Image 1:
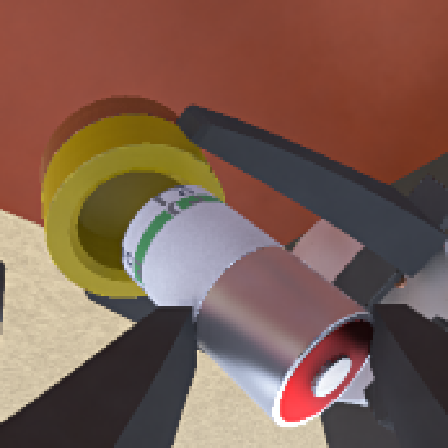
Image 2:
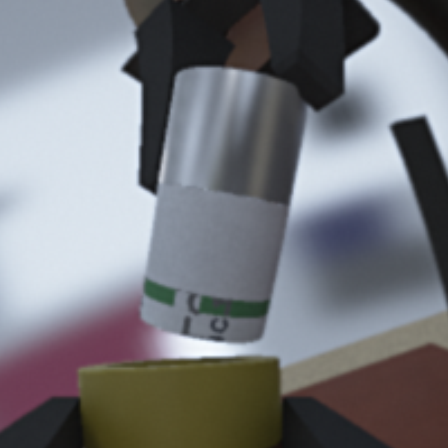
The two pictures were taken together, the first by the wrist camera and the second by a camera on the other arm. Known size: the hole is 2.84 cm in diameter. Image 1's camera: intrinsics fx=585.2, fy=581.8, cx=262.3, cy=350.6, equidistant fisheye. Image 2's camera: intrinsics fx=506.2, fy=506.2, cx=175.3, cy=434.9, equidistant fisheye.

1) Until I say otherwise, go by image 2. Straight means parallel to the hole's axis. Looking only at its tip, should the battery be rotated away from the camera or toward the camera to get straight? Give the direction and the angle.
Toward the camera, 17°
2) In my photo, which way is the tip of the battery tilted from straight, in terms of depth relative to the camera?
Away from the camera
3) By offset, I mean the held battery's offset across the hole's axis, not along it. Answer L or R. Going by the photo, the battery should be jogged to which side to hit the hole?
L
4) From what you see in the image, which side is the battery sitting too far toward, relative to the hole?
The right
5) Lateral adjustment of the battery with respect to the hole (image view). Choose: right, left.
Left
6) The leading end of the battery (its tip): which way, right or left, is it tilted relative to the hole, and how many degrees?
Left, 13°
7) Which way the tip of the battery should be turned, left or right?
It should be turned to the right.
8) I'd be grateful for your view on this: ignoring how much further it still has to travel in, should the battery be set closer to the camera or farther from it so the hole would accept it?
farther
